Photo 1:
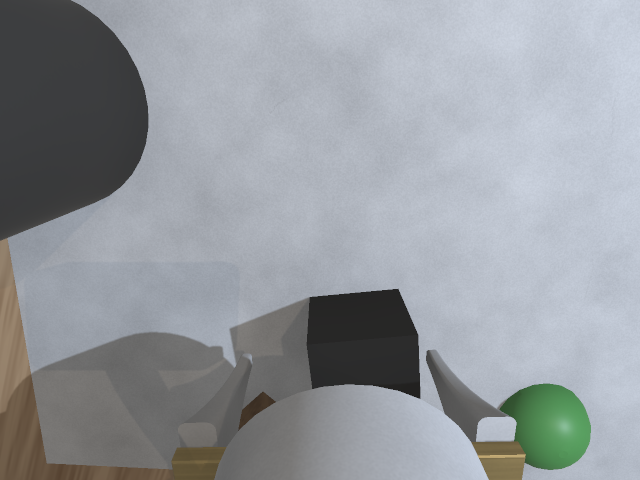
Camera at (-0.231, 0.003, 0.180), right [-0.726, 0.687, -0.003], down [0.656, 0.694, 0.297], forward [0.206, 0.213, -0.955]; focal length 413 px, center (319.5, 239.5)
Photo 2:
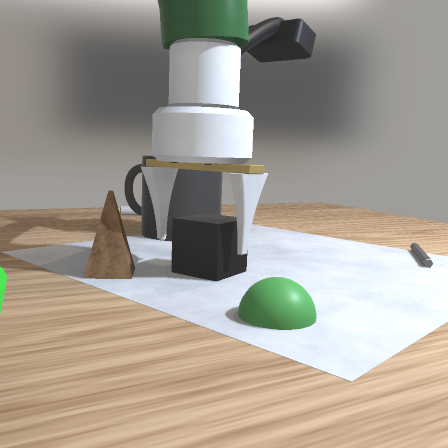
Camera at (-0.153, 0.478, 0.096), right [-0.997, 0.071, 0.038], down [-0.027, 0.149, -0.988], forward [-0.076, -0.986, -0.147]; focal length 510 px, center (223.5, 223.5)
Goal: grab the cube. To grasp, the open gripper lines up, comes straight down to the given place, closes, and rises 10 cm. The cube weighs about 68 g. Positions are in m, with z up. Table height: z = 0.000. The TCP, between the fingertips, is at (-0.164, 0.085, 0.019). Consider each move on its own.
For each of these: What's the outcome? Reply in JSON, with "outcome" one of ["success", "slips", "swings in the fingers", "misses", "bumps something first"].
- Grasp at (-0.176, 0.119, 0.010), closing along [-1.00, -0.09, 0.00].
{"outcome": "slips"}
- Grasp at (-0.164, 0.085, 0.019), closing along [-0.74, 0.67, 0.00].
{"outcome": "success"}
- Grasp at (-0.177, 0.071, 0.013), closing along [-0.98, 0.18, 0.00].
{"outcome": "slips"}
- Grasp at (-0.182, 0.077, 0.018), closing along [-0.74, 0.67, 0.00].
{"outcome": "success"}
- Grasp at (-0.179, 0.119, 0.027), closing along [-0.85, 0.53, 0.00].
{"outcome": "bumps something first"}
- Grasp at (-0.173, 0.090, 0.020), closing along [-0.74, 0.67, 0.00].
{"outcome": "success"}
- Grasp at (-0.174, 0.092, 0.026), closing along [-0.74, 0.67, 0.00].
{"outcome": "success"}
